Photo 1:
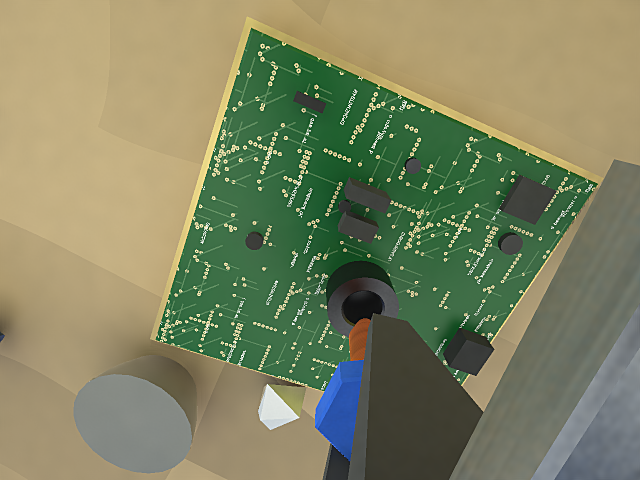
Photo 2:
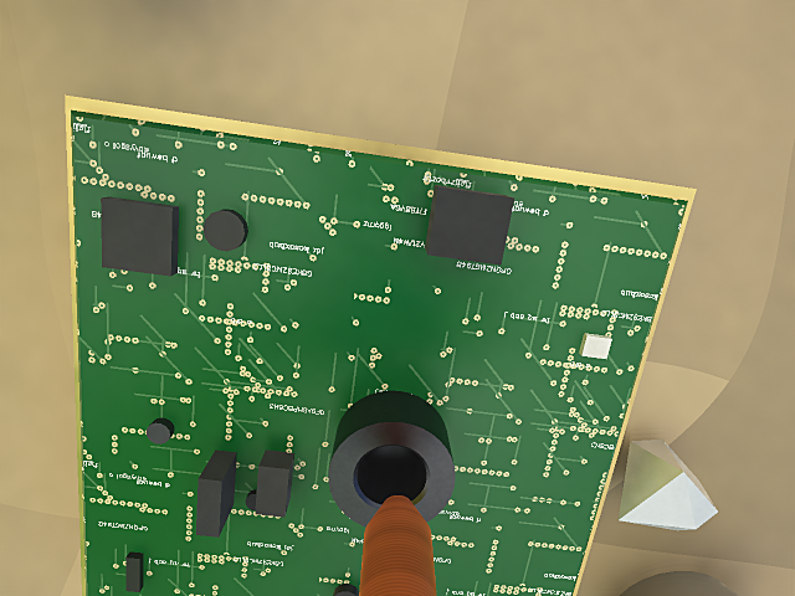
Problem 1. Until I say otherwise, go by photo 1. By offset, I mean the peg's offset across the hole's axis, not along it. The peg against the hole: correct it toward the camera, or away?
toward the camera
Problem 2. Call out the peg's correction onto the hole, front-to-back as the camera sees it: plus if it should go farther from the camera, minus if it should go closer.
-0.7 mm
